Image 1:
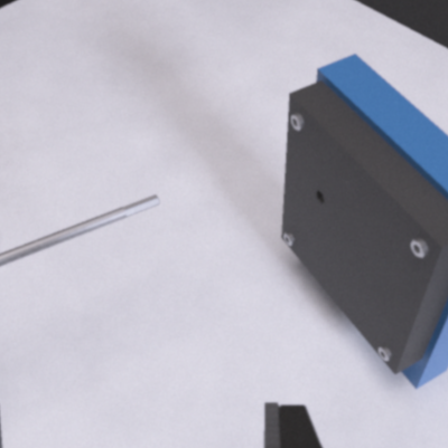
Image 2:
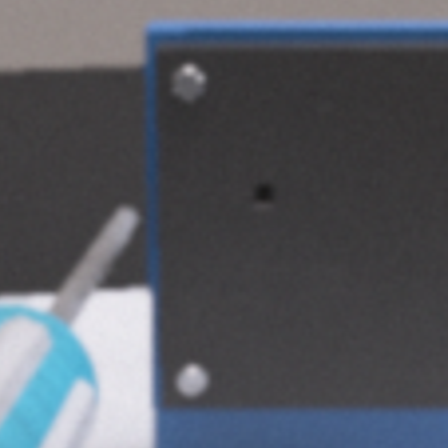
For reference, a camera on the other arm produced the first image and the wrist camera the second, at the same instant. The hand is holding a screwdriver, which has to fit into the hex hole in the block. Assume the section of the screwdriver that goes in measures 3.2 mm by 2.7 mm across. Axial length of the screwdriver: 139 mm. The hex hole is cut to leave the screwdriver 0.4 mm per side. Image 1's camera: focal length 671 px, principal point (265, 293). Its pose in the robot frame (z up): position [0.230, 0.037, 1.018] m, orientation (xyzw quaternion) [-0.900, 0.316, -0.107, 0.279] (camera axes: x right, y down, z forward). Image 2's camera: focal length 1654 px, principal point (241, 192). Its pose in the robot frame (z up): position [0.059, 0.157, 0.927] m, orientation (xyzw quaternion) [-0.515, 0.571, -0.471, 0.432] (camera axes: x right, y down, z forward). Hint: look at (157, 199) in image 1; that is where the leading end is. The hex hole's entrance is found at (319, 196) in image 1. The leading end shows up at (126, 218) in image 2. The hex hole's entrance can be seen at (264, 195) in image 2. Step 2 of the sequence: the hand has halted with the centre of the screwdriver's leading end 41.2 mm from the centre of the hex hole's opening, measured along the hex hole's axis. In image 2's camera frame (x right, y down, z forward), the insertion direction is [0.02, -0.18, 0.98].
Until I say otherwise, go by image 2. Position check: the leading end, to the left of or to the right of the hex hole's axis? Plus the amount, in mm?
19 mm left
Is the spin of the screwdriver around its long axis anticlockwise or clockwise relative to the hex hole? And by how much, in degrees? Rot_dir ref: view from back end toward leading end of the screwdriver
Can't tell exactly from this view: somewhere between 29° clockwise and 6° anticlockwise. I'd look again from closer, or from another side.
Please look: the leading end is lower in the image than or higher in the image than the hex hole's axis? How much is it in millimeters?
4 mm higher
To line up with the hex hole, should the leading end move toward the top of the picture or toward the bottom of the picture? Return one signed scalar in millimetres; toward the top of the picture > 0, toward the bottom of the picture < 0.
-4
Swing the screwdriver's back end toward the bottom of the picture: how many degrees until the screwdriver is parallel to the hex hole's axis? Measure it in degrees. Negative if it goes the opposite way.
1
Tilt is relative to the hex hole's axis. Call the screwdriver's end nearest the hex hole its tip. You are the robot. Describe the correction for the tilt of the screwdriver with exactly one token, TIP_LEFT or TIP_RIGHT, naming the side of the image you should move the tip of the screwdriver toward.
TIP_LEFT
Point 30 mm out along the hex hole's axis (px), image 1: (229, 239)
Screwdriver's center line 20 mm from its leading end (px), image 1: (88, 225)
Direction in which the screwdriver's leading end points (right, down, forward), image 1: [0.86, -0.40, 0.32]
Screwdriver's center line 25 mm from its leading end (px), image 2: (102, 253)
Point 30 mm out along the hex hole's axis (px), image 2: (263, 233)
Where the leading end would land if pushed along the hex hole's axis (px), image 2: (148, 168)
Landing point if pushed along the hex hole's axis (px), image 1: (283, 145)
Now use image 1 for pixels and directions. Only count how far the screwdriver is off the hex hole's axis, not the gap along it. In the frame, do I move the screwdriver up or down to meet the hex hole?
down
